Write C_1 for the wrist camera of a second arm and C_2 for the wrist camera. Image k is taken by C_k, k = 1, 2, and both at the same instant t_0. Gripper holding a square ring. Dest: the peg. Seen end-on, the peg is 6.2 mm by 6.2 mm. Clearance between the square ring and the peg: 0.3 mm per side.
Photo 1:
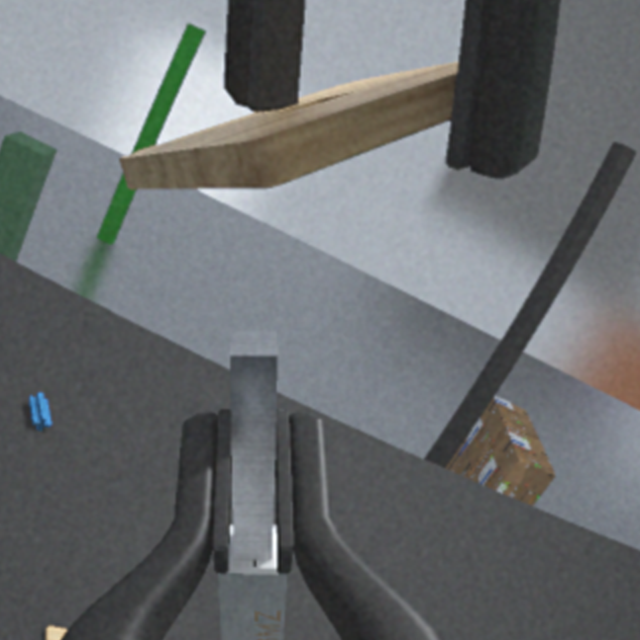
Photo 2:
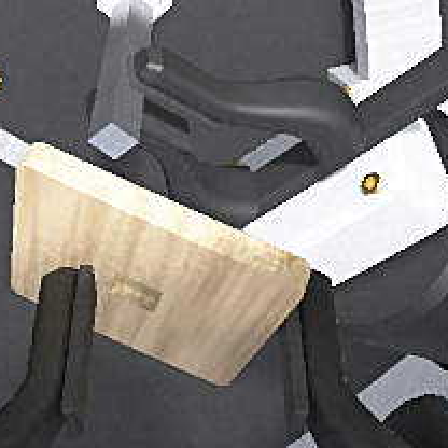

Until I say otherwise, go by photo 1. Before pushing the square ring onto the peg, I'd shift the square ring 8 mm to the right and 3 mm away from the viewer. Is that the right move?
Not yet. That move goes the wrong way. Tilt the square ring's back end 17 deg to the right and 9 deg toward the viewer, pivoting on its leading end. Turn it 31 deg clockwise, as seen from its back end. Shift the square ring 8 mm to the left and 3 mm away from the viewer. Then guide it straight on.
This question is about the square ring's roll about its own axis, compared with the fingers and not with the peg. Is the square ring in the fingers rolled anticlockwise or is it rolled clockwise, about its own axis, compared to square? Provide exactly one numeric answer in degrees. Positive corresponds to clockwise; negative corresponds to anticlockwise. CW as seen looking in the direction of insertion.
+13
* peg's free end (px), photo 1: (253, 342)
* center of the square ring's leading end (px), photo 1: (324, 137)
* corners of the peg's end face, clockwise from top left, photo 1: (231, 331), (276, 331), (277, 355), (229, 355)
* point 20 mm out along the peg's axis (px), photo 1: (253, 200)
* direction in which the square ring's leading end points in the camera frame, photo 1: [0.29, 0.93, 0.22]
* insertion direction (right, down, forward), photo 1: [0.01, 0.91, 0.40]
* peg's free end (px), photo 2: (113, 141)
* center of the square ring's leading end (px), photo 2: (146, 268)
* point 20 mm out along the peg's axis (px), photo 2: (99, 234)
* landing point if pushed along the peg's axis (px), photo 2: (158, 127)
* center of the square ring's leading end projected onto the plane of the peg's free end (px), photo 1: (315, 355)
